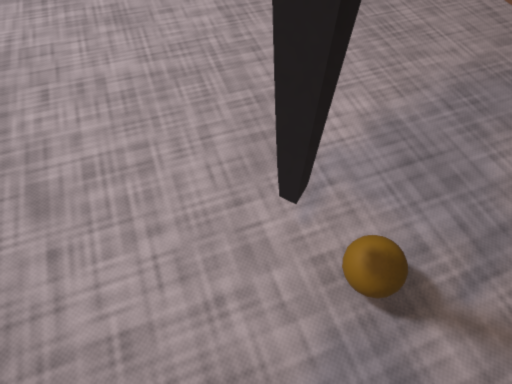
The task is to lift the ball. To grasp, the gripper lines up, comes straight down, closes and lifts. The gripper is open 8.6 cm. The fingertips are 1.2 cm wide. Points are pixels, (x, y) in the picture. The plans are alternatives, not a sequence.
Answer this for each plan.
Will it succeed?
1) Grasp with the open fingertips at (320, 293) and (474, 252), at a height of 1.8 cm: Yes.
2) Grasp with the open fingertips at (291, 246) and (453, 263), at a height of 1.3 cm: Yes.
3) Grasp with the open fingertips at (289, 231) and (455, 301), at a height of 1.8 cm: Yes.
